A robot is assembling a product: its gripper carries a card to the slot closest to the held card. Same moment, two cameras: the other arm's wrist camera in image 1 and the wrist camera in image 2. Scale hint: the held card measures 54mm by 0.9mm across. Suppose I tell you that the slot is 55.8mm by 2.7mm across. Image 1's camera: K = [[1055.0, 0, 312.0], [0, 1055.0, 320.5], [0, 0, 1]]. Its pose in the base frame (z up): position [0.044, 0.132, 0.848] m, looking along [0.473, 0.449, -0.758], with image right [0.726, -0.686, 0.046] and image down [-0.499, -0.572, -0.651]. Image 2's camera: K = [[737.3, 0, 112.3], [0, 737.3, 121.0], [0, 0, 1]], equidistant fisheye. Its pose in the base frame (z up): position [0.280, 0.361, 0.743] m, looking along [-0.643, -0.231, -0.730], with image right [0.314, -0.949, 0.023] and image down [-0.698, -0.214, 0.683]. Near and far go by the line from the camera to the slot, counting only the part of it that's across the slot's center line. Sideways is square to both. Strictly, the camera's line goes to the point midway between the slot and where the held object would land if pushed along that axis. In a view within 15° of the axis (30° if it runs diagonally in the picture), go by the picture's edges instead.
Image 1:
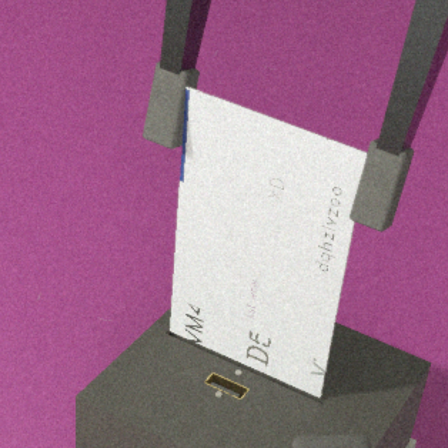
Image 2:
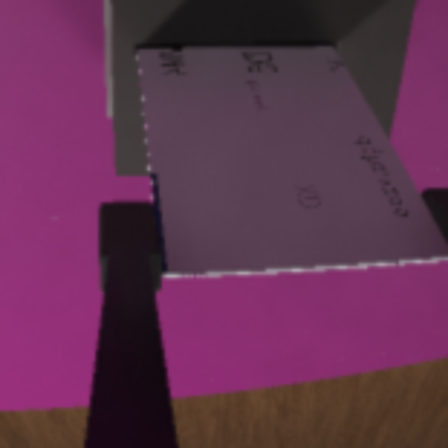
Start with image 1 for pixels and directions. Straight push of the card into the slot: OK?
Not yet. Move the card 0.7 mm right. Then push it straight in.
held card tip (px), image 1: (243, 363)
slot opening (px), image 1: (245, 364)
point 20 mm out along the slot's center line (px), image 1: (252, 315)
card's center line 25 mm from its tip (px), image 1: (251, 300)
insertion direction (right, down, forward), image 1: [-0.14, 0.77, 0.63]
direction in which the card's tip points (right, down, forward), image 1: [-0.13, 0.77, 0.62]
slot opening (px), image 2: (239, 48)
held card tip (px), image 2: (237, 48)
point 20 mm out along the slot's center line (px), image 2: (253, 84)
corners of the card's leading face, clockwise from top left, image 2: (142, 48), (328, 46), (327, 49), (142, 51)
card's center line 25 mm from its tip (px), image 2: (254, 94)
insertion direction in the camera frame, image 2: [-0.02, -0.53, 0.85]
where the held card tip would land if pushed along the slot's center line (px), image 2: (237, 48)
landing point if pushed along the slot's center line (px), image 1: (243, 363)
